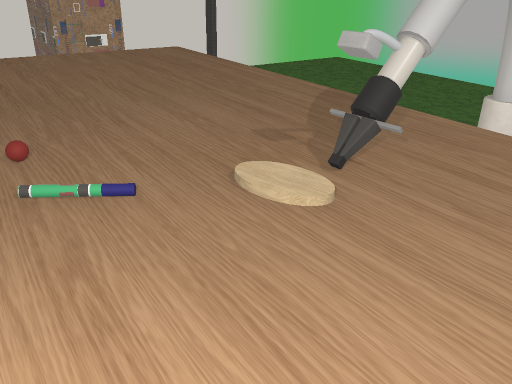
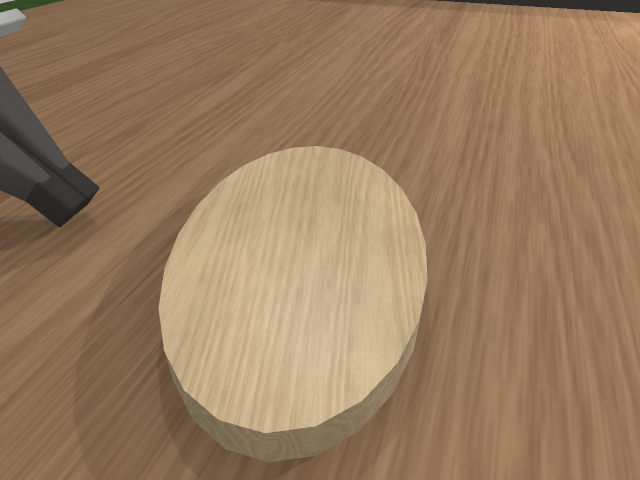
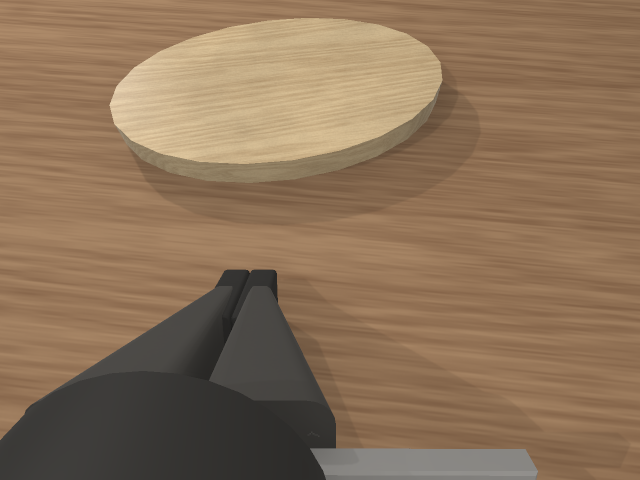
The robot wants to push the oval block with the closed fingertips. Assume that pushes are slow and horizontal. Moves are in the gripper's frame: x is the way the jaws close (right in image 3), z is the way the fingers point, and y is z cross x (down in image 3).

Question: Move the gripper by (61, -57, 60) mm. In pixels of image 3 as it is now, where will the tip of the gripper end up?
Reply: (400, 116)

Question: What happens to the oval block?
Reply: It slides, and turns counterclockwise by about 15° (seen from above).

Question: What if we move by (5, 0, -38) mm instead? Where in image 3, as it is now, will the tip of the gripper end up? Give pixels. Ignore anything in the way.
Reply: (247, 345)
